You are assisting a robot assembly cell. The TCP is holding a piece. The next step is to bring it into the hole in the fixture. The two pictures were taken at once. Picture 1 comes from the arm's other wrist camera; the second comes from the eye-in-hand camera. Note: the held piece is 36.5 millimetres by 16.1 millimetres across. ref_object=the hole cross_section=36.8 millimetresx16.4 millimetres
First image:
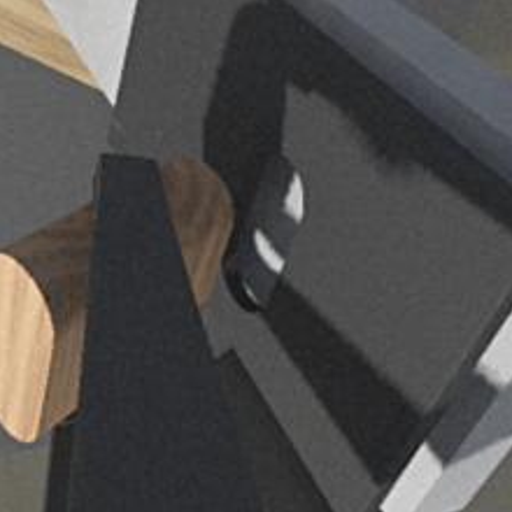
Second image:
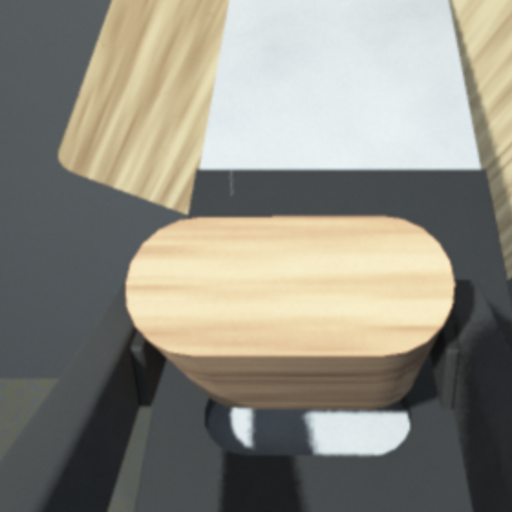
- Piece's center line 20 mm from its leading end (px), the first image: (106, 290)

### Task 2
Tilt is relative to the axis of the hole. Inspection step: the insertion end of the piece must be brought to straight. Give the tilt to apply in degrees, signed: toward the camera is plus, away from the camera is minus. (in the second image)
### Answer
22°

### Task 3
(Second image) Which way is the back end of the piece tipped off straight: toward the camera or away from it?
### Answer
The back end is tipped toward the camera.
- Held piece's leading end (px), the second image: (305, 359)
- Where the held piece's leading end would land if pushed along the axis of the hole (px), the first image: (255, 229)
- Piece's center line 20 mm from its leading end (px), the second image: (298, 328)
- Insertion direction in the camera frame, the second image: [0.02, 0.65, 0.76]

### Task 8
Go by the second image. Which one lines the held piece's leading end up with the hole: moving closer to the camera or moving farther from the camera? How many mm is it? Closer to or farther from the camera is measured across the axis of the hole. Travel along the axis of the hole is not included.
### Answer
1.0 mm closer
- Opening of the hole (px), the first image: (258, 232)
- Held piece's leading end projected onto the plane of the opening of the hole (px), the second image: (307, 407)
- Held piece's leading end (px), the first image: (183, 241)
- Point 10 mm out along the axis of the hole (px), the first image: (212, 240)
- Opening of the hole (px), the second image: (307, 412)

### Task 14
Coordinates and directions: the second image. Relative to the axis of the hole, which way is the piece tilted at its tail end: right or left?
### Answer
Left
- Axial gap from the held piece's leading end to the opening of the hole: 15.5 mm
